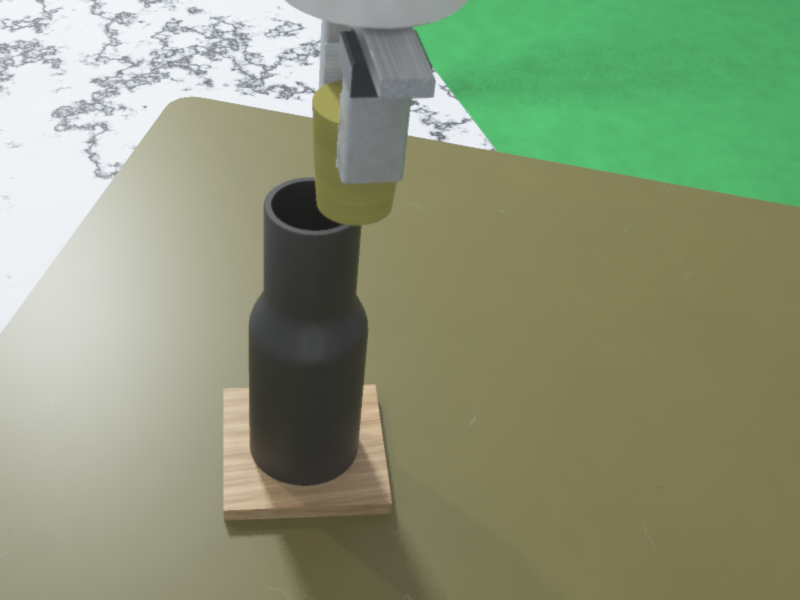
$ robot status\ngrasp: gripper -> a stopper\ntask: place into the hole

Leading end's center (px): (354, 203)
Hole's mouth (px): (313, 205)
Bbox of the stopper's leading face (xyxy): [317, 182, 392, 225]
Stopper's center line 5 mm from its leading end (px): (355, 191)
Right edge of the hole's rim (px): (355, 207)
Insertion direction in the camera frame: [-0.08, 0.75, 0.65]
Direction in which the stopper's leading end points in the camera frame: [-0.07, 0.77, 0.63]
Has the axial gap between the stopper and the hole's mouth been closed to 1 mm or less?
No
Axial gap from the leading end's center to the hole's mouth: 11.0 mm
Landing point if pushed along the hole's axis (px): (352, 229)
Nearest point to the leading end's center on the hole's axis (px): (314, 179)
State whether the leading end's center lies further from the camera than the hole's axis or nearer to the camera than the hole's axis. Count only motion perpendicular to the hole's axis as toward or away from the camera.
Nearer
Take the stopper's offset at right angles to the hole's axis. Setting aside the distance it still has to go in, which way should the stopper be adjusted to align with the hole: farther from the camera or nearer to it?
Farther
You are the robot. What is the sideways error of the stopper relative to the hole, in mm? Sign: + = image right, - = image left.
+14.2 mm
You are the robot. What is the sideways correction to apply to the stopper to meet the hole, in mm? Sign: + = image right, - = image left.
-14.2 mm
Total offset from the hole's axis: 19.1 mm
